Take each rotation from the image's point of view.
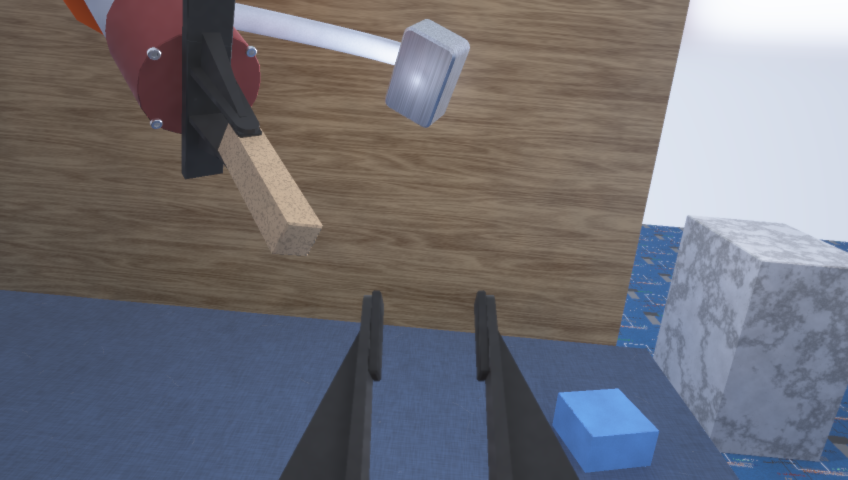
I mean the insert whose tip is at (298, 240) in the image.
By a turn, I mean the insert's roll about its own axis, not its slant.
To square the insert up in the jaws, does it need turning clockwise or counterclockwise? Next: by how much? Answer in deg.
17° counterclockwise

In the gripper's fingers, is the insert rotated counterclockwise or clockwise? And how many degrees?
17° clockwise
